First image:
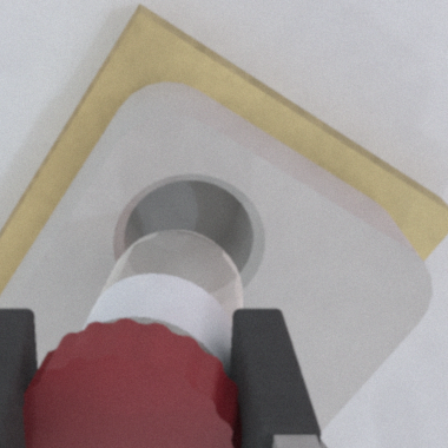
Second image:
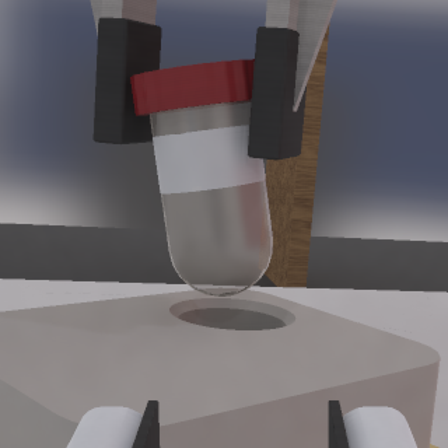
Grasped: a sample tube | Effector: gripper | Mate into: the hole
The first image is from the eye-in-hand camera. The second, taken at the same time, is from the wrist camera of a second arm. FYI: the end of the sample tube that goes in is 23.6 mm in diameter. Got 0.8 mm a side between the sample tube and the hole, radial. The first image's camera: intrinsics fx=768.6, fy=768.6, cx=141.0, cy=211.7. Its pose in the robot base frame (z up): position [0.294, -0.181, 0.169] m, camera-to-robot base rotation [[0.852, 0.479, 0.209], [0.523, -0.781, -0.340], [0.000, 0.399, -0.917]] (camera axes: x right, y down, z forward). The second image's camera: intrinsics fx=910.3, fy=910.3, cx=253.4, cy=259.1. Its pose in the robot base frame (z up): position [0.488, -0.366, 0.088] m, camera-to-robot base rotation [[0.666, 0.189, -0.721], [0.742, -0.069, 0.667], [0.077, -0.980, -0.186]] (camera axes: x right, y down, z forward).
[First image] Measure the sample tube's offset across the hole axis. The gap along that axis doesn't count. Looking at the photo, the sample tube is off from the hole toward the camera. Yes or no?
No
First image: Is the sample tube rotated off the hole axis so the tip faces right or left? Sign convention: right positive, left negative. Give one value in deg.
12
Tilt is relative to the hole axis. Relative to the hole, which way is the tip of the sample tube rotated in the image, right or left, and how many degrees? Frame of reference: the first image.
Right, 12 degrees
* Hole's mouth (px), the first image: [189, 245]
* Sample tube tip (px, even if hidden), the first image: [185, 265]
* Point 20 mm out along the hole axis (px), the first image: [195, 297]
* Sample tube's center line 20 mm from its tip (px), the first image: [166, 323]
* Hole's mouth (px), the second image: [232, 313]
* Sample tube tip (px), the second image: [227, 294]
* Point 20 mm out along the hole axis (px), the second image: [239, 227]
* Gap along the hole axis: 4.7 mm
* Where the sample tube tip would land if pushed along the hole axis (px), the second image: [226, 314]
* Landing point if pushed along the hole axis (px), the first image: [184, 254]
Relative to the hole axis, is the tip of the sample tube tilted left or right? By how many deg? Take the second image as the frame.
12° right
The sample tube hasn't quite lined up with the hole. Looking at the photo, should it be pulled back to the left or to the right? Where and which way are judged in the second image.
It should be pulled back to the right.
